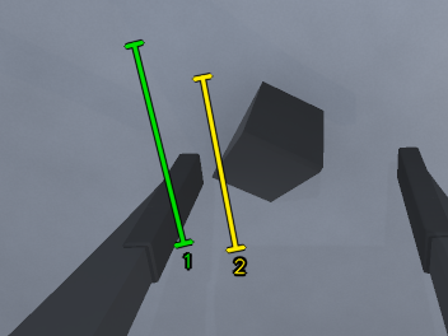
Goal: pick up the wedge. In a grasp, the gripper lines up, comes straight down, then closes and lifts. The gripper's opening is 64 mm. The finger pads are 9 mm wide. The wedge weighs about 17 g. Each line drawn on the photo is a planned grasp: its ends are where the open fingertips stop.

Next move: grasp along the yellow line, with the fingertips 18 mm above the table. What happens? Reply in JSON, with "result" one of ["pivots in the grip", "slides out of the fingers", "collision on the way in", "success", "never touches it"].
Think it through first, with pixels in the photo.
Open fingertips: (202, 77) and (235, 248)
Way in: clear.
The fingers overlap it by 4 mm from their tips.
They meet a corner or a slope.
That's too steep for friction to hold.
Answer: {"result": "slides out of the fingers"}
